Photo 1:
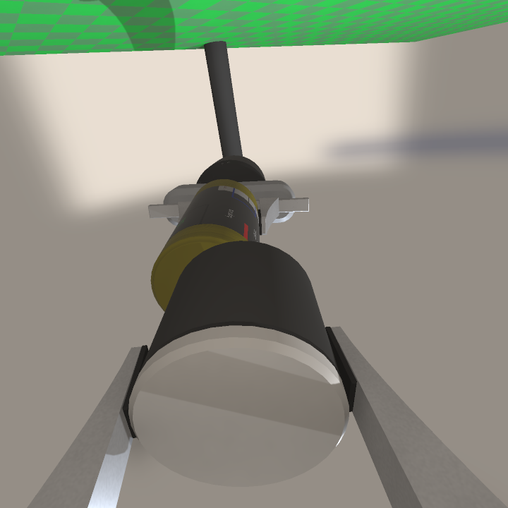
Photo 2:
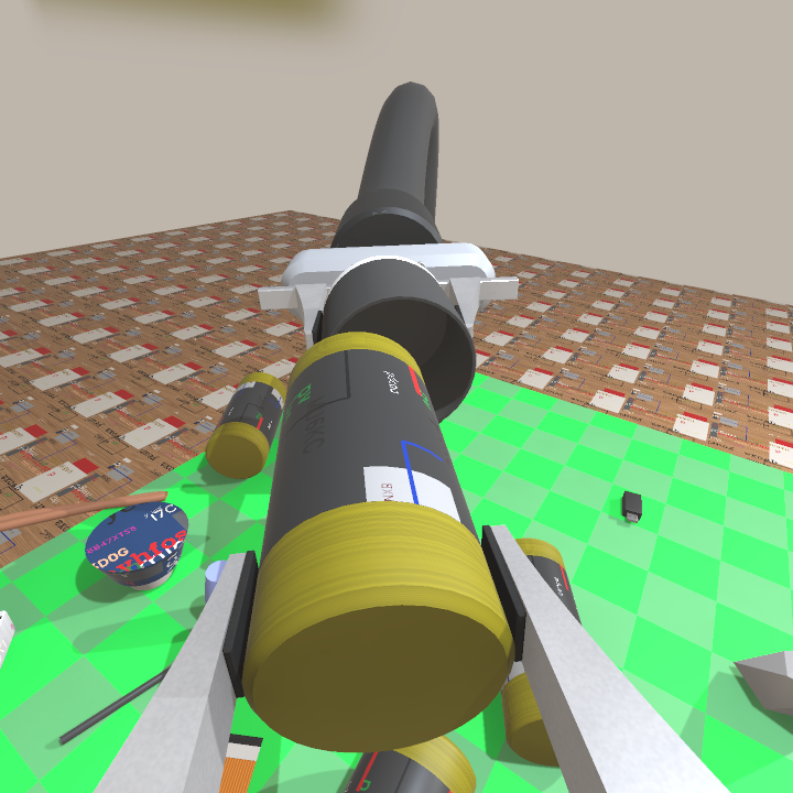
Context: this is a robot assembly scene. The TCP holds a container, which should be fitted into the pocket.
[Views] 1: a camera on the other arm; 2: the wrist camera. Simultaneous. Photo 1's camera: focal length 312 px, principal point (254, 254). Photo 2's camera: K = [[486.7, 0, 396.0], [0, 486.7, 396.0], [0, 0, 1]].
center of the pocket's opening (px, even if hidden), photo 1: (244, 303)
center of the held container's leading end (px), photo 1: (205, 289)
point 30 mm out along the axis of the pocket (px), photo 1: (245, 268)
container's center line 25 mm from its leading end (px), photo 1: (212, 262)
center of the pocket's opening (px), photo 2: (399, 371)
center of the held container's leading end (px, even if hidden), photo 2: (356, 392)
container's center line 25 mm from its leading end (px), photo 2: (360, 431)
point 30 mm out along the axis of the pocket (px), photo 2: (411, 414)
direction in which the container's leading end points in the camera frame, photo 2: [-0.12, -0.50, 0.86]
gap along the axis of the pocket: 6.2 mm
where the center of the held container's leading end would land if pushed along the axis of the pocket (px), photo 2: (355, 384)
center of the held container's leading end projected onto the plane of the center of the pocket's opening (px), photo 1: (203, 297)
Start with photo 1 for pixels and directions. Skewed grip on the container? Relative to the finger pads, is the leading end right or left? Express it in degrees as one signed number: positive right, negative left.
-1
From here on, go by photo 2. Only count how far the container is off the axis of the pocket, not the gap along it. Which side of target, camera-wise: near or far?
Far.
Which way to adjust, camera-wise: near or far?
Near.
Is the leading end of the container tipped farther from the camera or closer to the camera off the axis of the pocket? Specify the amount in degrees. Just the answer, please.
0°
